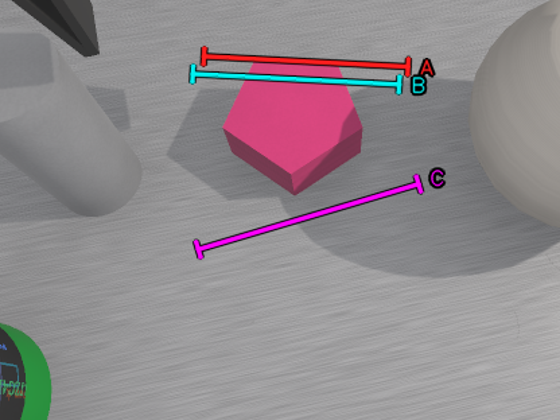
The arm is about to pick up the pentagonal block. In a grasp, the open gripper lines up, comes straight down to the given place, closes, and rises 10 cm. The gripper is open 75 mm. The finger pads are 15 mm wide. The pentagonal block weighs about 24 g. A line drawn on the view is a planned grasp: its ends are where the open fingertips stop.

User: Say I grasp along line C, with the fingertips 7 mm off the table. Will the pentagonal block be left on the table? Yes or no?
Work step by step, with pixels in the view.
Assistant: Open fingertips: (198, 249) and (418, 184)
Way in: clear.
Between the pads: nothing. They close 4 mm to the side of it.
Answer: Yes
